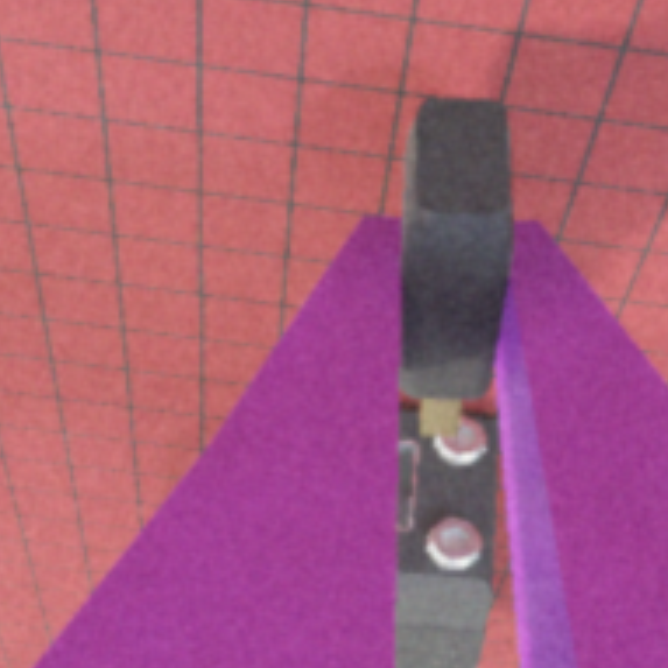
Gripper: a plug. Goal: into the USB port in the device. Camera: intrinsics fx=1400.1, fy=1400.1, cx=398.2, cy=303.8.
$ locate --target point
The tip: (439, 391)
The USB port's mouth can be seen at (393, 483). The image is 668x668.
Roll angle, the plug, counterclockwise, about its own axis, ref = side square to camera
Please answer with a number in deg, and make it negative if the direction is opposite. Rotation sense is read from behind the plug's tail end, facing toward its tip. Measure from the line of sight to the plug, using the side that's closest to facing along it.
4
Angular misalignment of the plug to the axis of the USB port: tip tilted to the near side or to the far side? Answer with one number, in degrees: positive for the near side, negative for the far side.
-1
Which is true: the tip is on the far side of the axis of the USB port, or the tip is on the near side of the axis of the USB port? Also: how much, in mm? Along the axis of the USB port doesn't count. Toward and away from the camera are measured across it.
2 mm to the near side
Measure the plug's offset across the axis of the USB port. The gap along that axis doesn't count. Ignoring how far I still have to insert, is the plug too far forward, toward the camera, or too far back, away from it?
It's too far forward.
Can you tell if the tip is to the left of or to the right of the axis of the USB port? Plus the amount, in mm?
4 mm right
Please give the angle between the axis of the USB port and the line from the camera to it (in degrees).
27
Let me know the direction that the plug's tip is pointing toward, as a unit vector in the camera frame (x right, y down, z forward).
[-0.03, 0.55, 0.83]
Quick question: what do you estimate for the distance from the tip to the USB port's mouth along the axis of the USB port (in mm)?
28
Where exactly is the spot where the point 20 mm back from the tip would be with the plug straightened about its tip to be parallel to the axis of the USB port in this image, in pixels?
(452, 292)
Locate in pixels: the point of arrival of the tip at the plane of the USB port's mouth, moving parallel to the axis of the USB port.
(424, 500)
